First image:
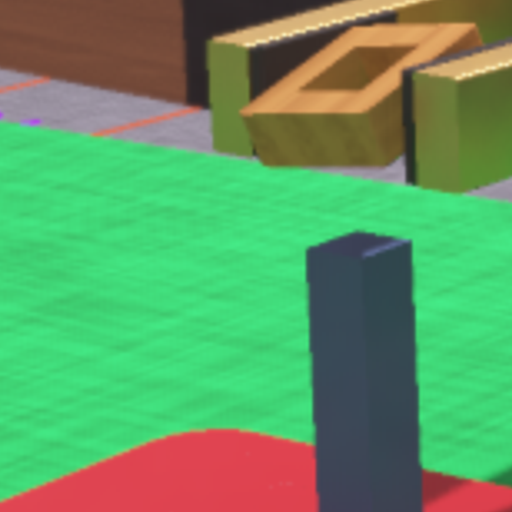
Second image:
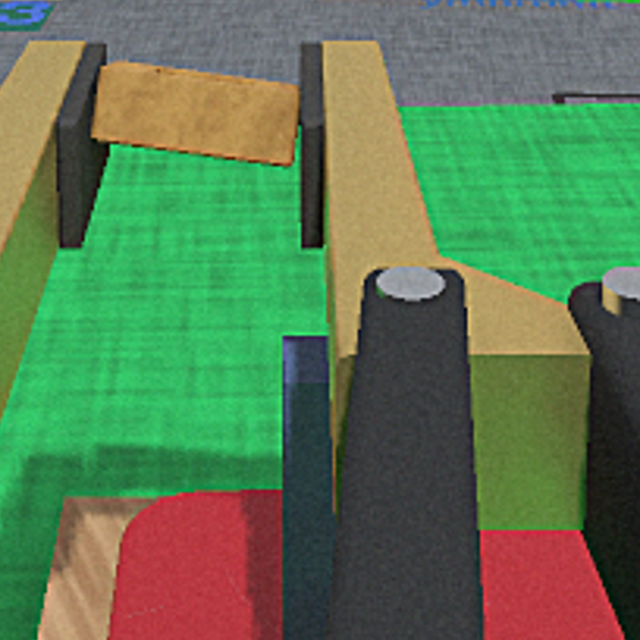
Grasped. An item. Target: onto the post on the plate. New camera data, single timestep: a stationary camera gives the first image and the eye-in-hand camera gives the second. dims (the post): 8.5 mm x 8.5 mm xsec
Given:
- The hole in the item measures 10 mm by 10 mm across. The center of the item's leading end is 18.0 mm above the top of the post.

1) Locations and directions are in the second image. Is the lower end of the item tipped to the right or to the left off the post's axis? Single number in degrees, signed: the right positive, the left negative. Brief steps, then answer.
Lower end at [195, 145]
10 mm back along its center line: [209, 45]
If it were straight, that would be at [194, 50]
The difference has a component of 14.1 px to the right
At about 9.99 px/mm, that's 14.1 / 9.99 = 1.4 mm
Its top leans asin(1.4 / 10) = 8° that way, so its lower end points to the left
Answer: -8
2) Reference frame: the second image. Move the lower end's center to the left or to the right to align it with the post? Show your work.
Lower end at [195, 145], post at [326, 358]
Gap along the axis ≈ 18.0 mm
Pushed straight on, it lands at [197, 310]
Its miss has a component of 128.7 px to the left
Scale that way ≈ 10.02 px/mm
Offset = 128.7 / 10.02 = 12.8 mm
Answer: right
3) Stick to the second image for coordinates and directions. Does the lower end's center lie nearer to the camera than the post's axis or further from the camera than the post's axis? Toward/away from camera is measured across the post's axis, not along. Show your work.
The second image: lower end at [195, 145], post at [326, 358]
The first image: lower end at [380, 122], post at [358, 244]
Let g be the gap along the axis, d the offset away from the second image's camera, and s the offset to the right in the second image
s ≈ -12.8 mm
In the second image it looks 20.0 mm out along the axis: 0.86 g + 0.51 d + 0.02 s = 20.0
In the first image it looks 13.1 mm out along the axis: 0.96 g - 0.2 d + 0.19 s = 13.1
Solving: g = 18.1 mm, d = 9.2 mm
Answer: further
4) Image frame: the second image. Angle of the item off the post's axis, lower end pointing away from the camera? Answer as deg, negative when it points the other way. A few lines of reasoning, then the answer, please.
If it were straight, the item would be seen about 67° from end-on
It's seen about 85° from end-on
Its top leans 85 - 67 = 18° further from the camera, so its lower end points nearer to the camera
Answer: -18
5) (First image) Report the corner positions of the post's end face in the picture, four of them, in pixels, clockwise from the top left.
[305, 248], [356, 230], [412, 239], [361, 258]
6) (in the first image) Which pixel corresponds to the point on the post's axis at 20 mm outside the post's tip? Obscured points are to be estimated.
[351, 74]
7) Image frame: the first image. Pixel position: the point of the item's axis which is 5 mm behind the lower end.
[364, 83]
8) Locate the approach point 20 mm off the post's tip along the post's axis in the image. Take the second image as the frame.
[327, 164]
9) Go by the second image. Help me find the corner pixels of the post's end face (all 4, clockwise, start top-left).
[282, 335], [367, 334], [373, 381], [283, 383]
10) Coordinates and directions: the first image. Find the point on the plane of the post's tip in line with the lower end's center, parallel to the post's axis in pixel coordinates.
[387, 281]
